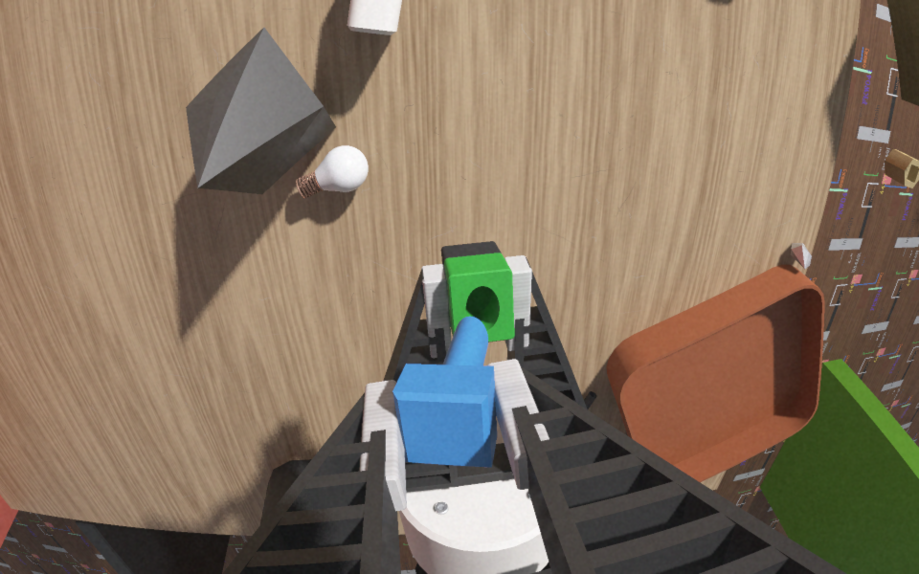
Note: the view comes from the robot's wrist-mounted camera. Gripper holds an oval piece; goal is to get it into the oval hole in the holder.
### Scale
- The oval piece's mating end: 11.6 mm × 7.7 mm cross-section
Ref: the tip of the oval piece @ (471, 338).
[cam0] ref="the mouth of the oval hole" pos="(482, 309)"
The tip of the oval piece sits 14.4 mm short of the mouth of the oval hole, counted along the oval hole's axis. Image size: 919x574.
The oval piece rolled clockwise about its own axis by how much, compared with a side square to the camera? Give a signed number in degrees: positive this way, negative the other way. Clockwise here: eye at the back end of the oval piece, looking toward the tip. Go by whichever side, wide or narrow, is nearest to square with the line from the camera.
-18
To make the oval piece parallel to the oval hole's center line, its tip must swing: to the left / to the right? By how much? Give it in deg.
16° left
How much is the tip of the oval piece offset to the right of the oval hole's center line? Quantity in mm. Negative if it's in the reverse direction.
-4.7
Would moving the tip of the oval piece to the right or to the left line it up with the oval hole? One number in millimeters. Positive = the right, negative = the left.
4.7
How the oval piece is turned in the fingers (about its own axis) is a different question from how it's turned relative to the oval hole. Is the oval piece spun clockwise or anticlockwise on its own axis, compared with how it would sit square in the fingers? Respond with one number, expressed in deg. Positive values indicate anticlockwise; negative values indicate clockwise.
-3
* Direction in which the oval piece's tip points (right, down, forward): [0.17, -0.40, 0.90]
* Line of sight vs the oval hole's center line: 26°
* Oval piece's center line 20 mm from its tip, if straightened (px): (485, 386)
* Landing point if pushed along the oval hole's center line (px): (464, 312)
